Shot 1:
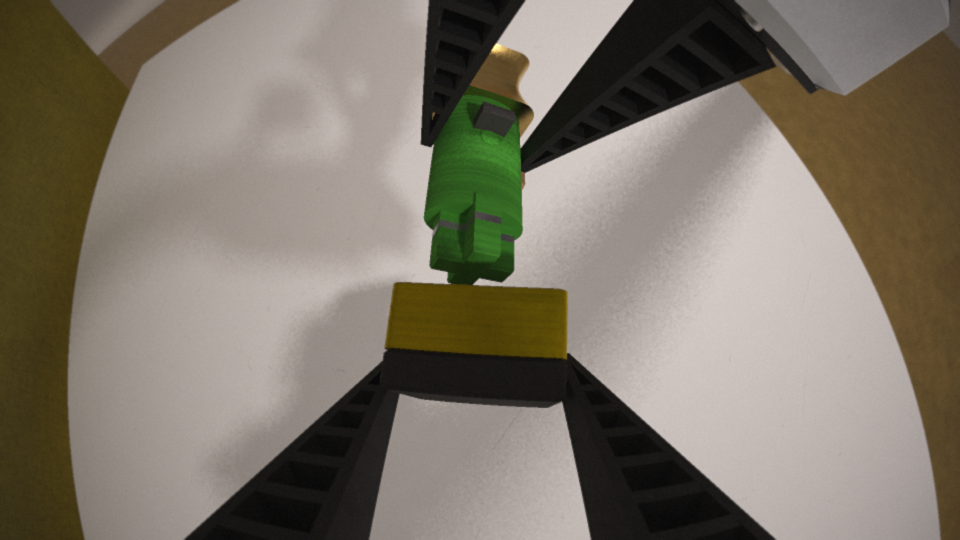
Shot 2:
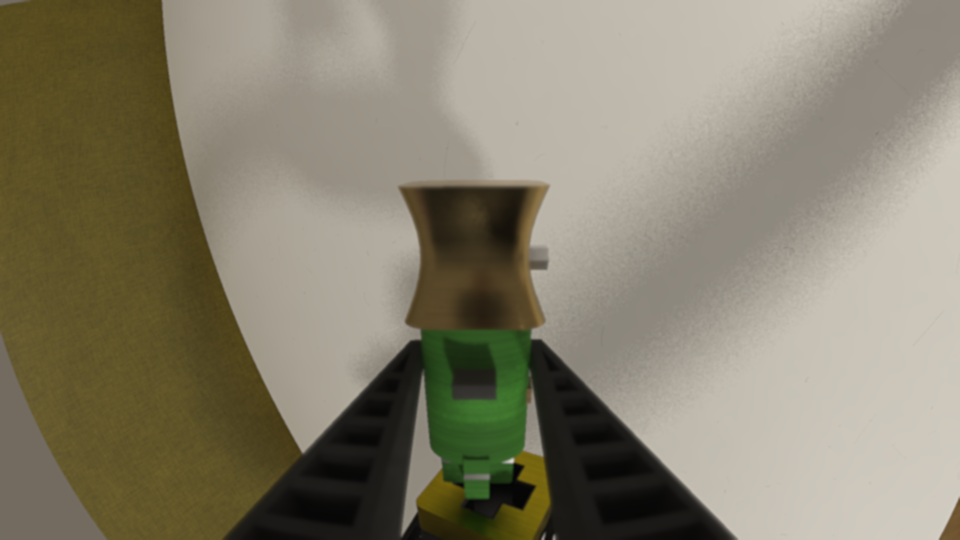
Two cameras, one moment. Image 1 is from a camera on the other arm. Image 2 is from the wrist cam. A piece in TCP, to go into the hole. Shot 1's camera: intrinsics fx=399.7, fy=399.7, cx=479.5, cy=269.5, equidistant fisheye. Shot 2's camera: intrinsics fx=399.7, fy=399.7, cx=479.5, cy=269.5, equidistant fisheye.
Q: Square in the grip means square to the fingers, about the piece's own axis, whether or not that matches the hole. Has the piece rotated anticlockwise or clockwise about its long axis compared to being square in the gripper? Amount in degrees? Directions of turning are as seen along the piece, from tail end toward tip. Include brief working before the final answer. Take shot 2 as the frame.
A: Across its tip, its midline runs from (445, 474) to (509, 475)
Square in the fingers, that would run from (445, 475) to (509, 474)
So it's rolled about 2° clockwise
=> clockwise, 2 degrees
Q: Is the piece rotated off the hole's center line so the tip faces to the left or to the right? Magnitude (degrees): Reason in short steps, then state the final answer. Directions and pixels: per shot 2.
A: Tip at (477, 475)
50 mm back along its center line: (475, 337)
If it were straight, that would be at (477, 346)
The difference has a component of 1.8 px to the left
At about 3.92 px/mm, that's 1.8 / 3.92 = 0.5 mm
Its tail end leans asin(0.5 / 50) = 1° that way, so its tip points to the right
=> right, 1 degree
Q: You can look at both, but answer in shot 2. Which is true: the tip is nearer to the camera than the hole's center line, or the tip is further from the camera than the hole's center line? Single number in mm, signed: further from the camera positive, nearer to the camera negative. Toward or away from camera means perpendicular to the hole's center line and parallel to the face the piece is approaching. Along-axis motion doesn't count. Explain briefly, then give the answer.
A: Shot 2: tip at (477, 475), hole at (494, 485)
Shot 1: tip at (471, 271), hole at (484, 310)
Let g be the gap along the axis, d the offset away from shot 2's camera, and s the offset to the right in shot 2
s ≈ -5.5 mm
In shot 2 it looks 3.1 mm out along the axis: 0.62 g + 0.79 d + 0.02 s = 3.1
In shot 1 it looks 10.0 mm out along the axis: 0.96 g - 0.25 d - 0.09 s = 10.0
Solving: g = 9.1 mm, d = -3.1 mm
=> -3.1
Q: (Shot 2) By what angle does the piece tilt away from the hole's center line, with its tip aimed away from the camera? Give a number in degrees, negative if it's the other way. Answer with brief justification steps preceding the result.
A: If it were straight, the piece would be seen about 40° from end-on
It's seen about 45° from end-on
Its tail end leans 45 - 40 = 5° further from the camera, so its tip points nearer to the camera
=> -5
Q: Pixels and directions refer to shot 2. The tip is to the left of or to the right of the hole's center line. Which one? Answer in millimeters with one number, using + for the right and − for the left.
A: -5.5
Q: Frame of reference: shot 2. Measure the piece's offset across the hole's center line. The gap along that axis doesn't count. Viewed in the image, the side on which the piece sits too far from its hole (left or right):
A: Left
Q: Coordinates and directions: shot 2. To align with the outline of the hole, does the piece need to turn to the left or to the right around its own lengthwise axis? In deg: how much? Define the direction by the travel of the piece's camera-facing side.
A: left, 26 degrees
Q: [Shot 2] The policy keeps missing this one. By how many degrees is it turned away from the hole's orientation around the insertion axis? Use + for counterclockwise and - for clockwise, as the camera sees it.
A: 26°
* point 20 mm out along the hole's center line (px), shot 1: (489, 242)
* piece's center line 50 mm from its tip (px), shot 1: (478, 135)
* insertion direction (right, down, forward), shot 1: [-0.08, 0.93, -0.36]
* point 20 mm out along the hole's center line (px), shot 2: (495, 446)
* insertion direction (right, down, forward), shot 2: [0.00, 0.93, 0.36]
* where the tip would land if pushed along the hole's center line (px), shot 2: (477, 491)
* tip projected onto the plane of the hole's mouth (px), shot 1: (468, 304)
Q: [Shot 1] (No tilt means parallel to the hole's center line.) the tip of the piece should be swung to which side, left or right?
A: left
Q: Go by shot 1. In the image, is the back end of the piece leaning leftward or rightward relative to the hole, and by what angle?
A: Leftward, 2°
